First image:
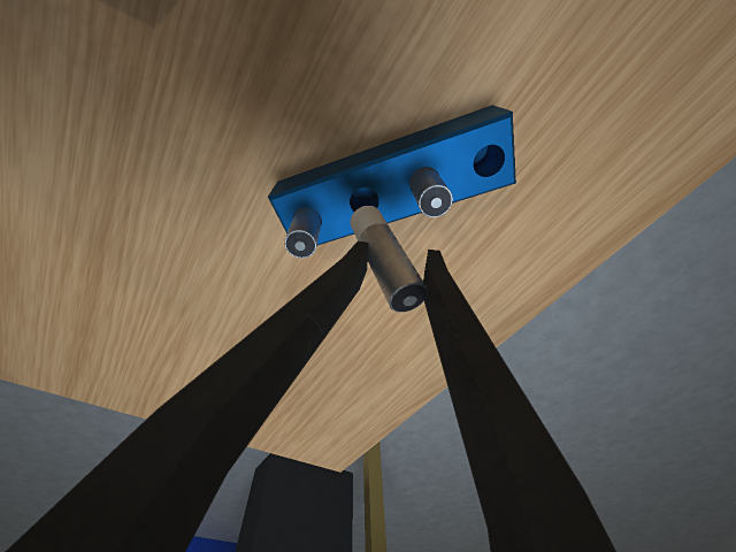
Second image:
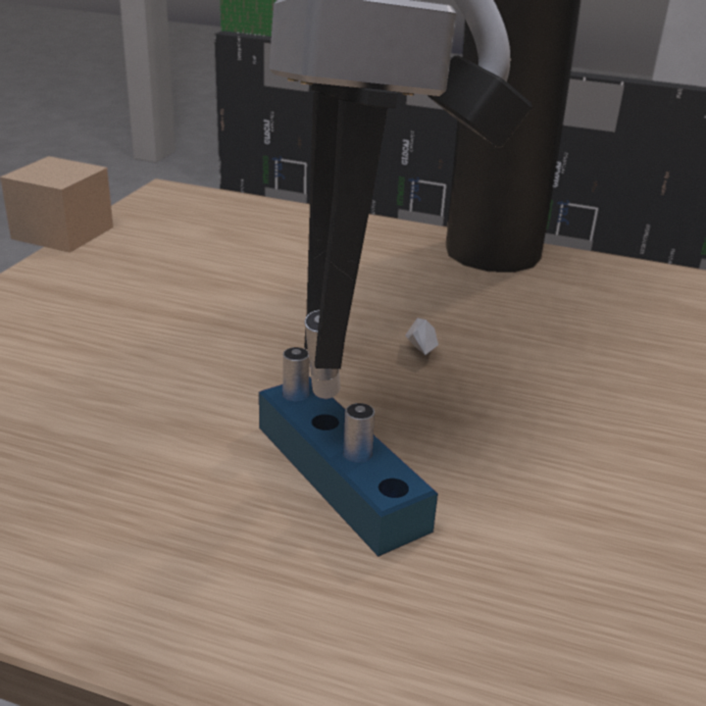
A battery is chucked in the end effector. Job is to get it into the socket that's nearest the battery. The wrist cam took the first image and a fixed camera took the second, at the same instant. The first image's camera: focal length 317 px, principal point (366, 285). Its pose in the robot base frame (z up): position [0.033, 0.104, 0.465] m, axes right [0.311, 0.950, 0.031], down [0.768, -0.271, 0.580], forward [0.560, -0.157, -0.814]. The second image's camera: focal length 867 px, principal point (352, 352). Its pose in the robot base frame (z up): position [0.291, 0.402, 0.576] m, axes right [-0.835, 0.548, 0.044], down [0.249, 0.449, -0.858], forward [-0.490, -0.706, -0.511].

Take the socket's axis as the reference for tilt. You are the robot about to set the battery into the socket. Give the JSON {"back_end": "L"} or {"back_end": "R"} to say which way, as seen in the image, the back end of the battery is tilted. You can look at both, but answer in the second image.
{"back_end": "L"}
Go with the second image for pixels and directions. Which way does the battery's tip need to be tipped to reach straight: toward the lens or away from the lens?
Toward the lens, by 18°.
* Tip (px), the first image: (365, 219)
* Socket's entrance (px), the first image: (364, 202)
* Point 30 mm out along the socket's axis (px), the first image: (366, 228)
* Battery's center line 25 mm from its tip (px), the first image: (384, 253)
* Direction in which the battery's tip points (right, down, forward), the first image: [-0.30, -0.68, 0.67]
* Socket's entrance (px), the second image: (325, 422)
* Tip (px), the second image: (326, 388)
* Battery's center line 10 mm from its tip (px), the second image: (325, 375)
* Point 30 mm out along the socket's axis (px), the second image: (326, 373)
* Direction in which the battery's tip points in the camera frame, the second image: [0.04, 0.66, 0.75]
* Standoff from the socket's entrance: 21 mm
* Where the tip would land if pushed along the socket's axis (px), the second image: (325, 422)
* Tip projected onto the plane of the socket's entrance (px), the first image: (364, 201)
